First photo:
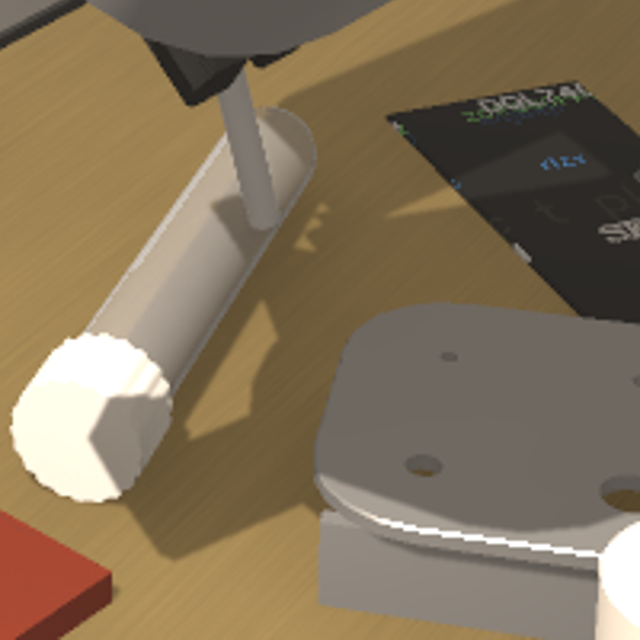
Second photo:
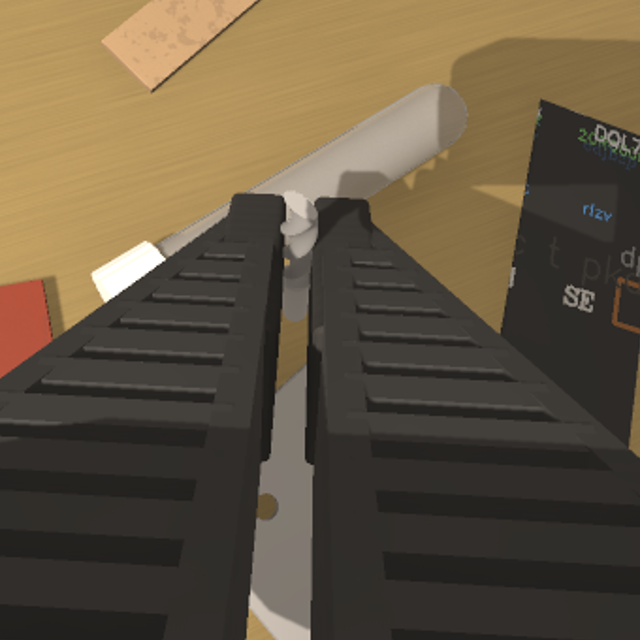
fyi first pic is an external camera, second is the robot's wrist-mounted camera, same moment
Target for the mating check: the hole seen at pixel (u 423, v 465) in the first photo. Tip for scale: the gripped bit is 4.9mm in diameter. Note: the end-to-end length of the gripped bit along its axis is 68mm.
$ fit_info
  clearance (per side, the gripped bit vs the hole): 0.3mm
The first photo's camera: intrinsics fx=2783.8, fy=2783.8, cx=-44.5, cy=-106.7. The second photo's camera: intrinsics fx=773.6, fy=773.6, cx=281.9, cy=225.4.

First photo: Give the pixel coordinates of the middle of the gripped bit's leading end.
(265, 221)

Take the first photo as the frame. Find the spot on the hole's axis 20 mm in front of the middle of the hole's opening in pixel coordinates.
(428, 348)

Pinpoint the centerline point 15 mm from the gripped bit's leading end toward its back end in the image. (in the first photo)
(246, 143)

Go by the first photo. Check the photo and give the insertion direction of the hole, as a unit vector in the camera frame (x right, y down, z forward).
[0.03, 0.92, 0.39]

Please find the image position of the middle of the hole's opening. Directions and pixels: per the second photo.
(266, 507)

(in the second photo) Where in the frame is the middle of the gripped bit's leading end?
(295, 310)

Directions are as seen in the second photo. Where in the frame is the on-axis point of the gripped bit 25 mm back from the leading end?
(296, 283)

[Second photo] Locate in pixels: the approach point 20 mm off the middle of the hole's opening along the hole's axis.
(288, 516)

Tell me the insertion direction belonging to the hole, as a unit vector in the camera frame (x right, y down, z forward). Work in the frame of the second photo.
[-0.23, 0.25, 0.94]

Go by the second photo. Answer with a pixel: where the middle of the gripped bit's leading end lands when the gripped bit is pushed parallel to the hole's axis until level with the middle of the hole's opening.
(271, 323)

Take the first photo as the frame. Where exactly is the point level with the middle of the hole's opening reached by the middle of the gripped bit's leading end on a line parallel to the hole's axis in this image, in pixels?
(263, 343)

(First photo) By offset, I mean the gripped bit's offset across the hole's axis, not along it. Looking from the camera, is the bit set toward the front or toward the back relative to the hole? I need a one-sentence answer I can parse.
It is set toward the back.

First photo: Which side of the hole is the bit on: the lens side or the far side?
the far side

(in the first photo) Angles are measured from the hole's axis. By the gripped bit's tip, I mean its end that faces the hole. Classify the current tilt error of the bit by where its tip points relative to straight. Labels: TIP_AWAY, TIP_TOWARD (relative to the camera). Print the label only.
TIP_AWAY

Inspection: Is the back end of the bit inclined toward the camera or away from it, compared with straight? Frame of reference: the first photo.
The back end is inclined 8° toward the camera.

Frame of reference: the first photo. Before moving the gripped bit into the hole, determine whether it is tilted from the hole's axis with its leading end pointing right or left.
Right

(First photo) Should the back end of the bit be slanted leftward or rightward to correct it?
It should be slanted rightward.

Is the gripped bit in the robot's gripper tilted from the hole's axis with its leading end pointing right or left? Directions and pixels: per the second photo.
Right
